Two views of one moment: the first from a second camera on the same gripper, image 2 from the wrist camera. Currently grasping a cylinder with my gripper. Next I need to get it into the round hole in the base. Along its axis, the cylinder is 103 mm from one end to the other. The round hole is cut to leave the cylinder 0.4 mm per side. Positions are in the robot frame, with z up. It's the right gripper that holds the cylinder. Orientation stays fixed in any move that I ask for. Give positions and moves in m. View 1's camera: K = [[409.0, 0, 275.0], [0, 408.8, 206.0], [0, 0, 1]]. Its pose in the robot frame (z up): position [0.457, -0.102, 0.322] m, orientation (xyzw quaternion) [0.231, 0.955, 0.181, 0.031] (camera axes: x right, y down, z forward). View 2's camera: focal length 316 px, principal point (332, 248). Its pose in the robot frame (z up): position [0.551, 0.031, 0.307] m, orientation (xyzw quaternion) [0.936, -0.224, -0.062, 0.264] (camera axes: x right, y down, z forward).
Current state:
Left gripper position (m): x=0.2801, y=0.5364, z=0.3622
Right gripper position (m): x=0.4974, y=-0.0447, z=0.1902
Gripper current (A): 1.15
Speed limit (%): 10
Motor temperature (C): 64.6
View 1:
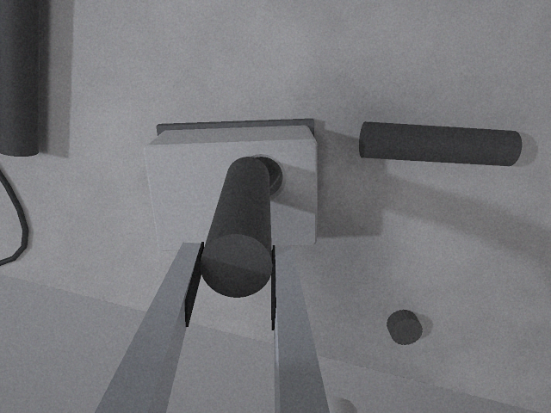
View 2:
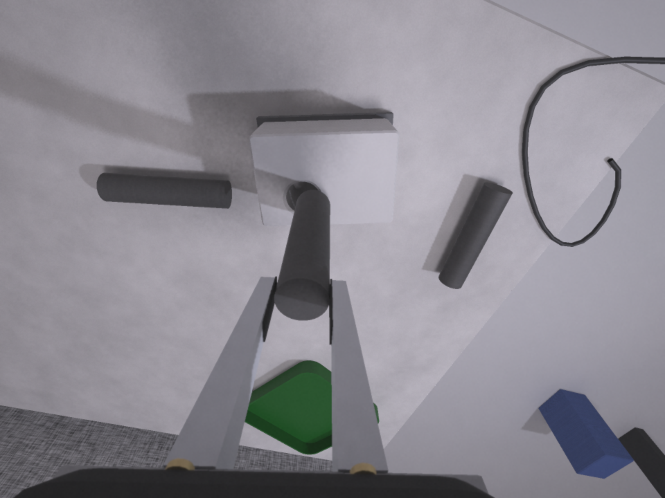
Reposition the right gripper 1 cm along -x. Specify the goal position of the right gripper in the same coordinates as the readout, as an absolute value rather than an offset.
x=0.4874, y=-0.0447, z=0.1902

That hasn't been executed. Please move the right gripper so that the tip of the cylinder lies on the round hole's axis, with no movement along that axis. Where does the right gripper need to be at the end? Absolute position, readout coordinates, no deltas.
x=0.4917, y=-0.0390, z=0.1902
